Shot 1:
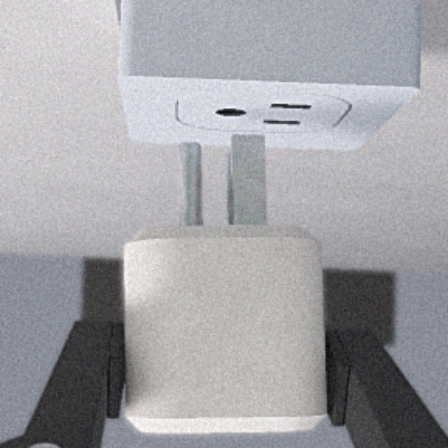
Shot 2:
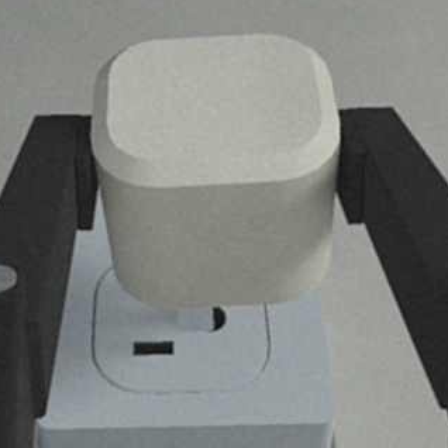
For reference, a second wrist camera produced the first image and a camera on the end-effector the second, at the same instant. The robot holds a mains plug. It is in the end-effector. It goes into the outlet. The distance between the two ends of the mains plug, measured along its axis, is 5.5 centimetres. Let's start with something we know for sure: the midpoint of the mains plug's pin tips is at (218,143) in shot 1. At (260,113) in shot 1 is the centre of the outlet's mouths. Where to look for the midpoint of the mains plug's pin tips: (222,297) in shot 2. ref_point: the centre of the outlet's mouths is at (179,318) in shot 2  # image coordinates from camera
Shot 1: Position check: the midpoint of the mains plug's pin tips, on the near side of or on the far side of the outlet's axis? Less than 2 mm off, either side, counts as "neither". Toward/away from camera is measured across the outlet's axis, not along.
neither
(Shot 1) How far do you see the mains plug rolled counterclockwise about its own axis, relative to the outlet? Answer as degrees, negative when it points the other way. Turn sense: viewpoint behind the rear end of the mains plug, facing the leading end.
0
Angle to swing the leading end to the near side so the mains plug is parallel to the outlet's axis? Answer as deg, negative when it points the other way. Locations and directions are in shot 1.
+3
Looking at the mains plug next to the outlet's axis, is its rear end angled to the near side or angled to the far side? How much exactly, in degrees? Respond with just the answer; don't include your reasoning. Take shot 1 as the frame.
3 degrees to the near side
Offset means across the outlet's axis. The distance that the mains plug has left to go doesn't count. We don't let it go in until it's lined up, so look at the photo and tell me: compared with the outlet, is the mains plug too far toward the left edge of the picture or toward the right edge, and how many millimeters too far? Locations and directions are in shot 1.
Toward the left edge, 8 mm
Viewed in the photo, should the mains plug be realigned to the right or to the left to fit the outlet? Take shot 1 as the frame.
Right
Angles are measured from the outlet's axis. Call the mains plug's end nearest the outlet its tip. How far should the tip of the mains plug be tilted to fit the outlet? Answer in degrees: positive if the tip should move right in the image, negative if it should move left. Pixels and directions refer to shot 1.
+3°
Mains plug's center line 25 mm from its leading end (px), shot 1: (221,268)
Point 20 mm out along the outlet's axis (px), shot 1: (257,213)
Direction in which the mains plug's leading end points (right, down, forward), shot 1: [-0.01, -0.99, 0.14]
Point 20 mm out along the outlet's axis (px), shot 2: (178,252)
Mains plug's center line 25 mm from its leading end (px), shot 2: (218,215)
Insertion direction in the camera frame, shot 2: [0.02, 0.78, 0.62]
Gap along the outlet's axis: 6 mm
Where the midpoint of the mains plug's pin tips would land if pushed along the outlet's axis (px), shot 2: (221,317)
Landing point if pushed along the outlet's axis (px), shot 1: (220,112)
